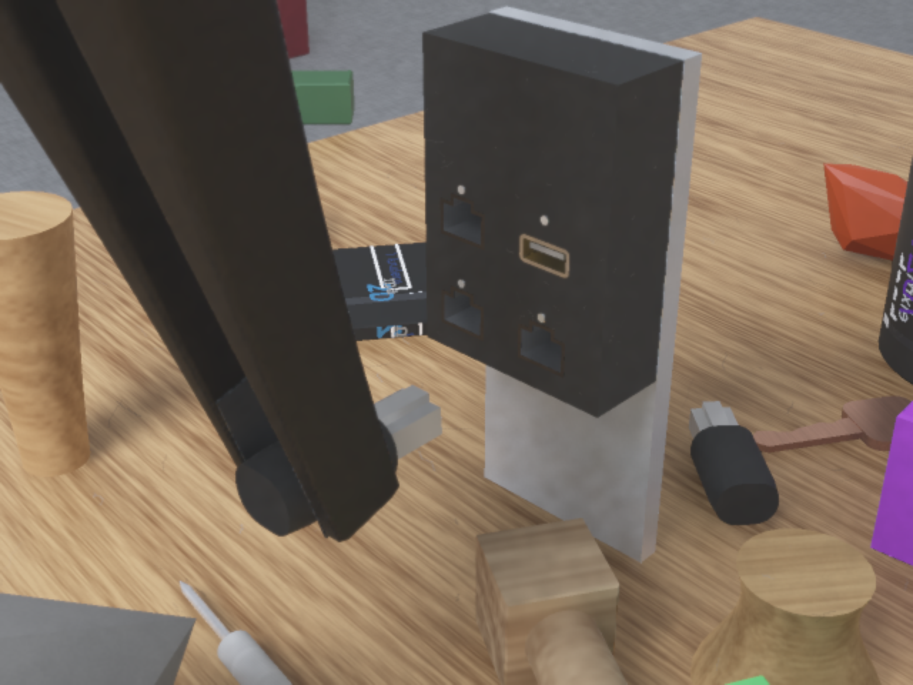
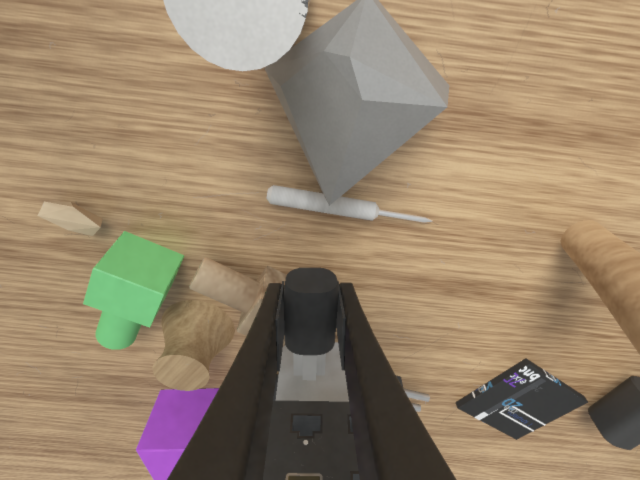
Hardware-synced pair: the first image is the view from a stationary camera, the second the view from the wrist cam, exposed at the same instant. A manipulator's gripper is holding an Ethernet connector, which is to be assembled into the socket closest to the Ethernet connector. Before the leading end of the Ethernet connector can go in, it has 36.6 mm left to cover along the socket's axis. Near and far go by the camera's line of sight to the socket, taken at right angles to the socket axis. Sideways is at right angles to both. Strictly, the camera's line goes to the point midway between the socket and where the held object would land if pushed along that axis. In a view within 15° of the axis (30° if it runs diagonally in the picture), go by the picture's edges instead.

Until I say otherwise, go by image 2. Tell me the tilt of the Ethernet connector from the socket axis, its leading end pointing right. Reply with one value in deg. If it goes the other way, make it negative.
-1
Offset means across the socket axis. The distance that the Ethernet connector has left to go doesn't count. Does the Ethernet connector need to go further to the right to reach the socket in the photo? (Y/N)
N
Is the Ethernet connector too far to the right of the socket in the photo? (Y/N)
Y
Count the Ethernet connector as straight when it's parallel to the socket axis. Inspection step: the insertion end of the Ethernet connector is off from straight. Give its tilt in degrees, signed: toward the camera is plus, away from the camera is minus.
2°
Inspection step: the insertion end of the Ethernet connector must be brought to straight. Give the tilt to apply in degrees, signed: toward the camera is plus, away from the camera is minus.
-2°
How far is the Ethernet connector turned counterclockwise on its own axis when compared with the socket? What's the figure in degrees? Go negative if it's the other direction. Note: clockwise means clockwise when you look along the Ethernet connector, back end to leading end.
2
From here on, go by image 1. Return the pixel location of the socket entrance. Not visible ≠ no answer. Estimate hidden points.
[540, 350]
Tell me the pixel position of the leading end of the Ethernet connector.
[423, 410]
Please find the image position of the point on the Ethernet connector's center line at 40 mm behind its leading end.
[272, 494]
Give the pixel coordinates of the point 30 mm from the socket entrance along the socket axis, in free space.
[449, 400]
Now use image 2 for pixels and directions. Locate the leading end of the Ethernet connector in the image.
[309, 368]
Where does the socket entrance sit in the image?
[306, 423]
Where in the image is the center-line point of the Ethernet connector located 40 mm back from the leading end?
[311, 286]
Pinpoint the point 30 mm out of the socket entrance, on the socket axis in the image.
[305, 379]
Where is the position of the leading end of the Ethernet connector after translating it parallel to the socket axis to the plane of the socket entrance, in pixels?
[309, 423]
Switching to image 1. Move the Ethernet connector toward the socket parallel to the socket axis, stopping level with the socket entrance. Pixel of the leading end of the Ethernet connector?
[536, 348]
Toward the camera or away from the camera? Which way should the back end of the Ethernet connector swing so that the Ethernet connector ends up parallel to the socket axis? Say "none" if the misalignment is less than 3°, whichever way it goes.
none
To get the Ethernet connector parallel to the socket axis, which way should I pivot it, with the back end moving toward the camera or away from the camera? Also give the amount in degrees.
Toward, 2°
